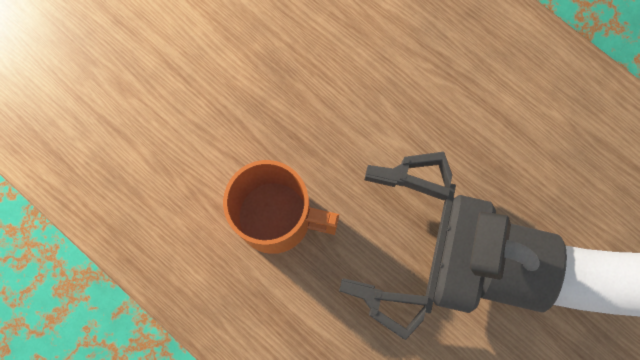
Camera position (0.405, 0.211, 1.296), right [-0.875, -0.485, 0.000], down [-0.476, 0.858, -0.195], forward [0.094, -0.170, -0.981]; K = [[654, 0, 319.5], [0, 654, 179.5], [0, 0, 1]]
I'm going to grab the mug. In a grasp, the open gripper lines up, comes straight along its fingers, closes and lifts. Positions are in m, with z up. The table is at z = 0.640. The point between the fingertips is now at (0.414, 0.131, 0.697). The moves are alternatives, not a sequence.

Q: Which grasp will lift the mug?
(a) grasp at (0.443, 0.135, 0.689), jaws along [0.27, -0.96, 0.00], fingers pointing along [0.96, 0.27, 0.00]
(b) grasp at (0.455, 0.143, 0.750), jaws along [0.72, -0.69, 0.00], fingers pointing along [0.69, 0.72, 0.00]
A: (a)

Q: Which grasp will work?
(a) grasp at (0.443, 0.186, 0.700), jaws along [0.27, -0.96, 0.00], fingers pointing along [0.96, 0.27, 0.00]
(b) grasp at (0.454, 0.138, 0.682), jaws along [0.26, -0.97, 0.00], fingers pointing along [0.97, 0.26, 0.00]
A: (b)

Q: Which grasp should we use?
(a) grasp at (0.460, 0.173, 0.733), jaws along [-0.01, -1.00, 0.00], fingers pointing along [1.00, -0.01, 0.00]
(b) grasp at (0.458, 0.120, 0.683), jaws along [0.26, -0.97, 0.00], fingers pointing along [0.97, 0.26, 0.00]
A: (b)

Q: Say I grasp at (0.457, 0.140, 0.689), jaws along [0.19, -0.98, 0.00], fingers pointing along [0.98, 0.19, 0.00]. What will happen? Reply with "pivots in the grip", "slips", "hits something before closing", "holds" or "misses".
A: holds

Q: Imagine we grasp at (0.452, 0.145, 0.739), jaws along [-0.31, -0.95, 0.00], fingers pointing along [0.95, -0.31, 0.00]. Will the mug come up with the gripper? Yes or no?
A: No

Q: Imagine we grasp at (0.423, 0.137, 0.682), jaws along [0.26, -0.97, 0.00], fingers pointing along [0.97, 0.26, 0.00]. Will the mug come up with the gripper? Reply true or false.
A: false
